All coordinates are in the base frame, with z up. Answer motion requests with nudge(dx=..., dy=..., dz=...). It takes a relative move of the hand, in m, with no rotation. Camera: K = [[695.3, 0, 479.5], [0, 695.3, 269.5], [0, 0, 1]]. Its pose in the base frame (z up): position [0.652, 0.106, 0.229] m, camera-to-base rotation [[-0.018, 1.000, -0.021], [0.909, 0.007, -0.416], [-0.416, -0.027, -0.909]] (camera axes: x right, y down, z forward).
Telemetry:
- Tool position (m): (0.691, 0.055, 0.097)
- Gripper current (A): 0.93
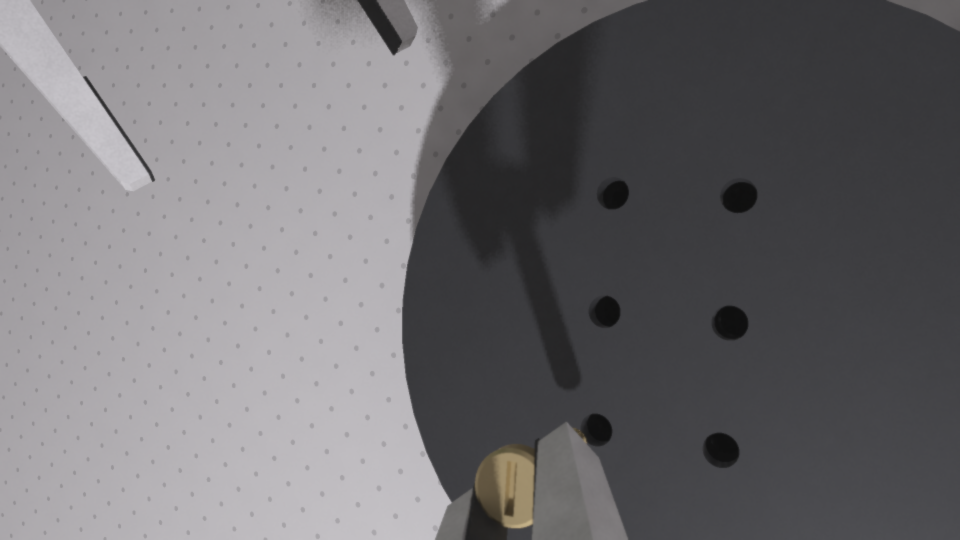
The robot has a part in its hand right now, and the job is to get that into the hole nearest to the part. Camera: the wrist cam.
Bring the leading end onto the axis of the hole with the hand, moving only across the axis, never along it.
nudge(dx=-0.001, dy=0.002, dz=0.000)
